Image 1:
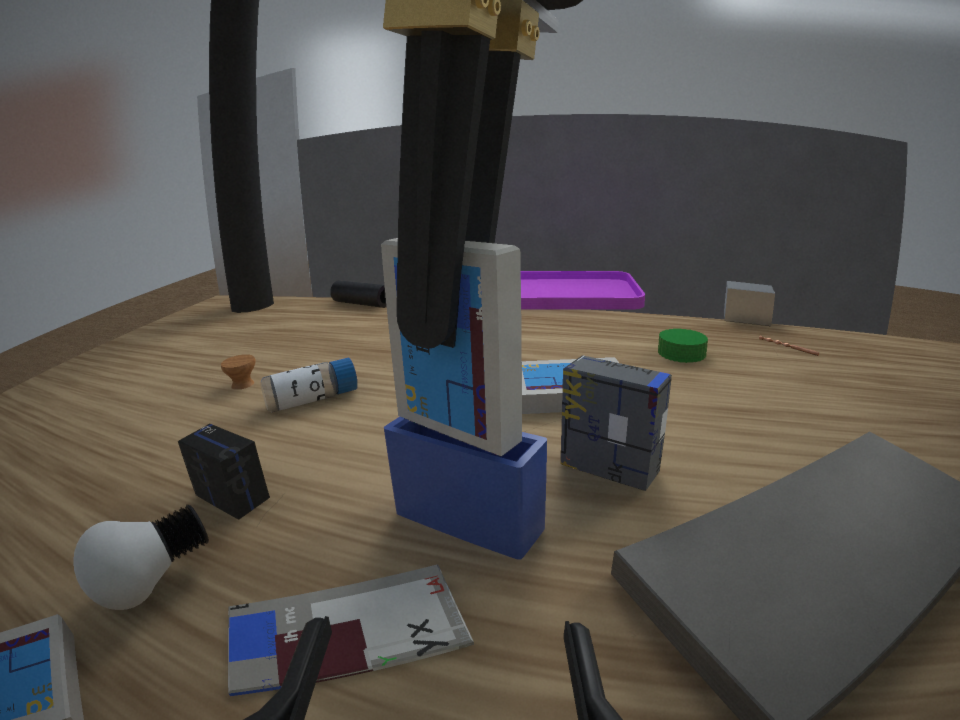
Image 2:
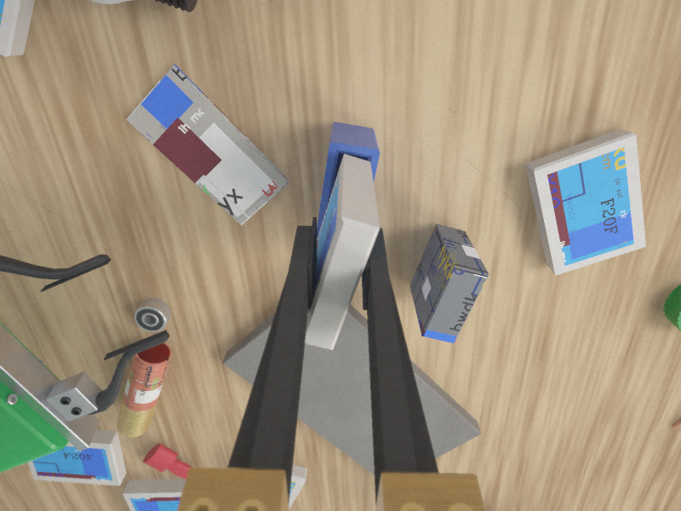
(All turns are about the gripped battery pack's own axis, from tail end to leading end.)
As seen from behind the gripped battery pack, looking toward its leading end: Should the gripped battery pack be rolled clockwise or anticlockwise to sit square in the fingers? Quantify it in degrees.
Anticlockwise, 15°
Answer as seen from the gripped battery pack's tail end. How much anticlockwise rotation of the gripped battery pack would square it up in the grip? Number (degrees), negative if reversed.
15
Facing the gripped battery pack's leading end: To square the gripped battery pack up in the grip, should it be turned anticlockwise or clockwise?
Clockwise
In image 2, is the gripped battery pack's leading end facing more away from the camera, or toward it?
Away
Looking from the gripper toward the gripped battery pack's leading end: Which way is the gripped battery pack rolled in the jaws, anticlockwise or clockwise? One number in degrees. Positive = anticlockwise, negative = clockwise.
-15
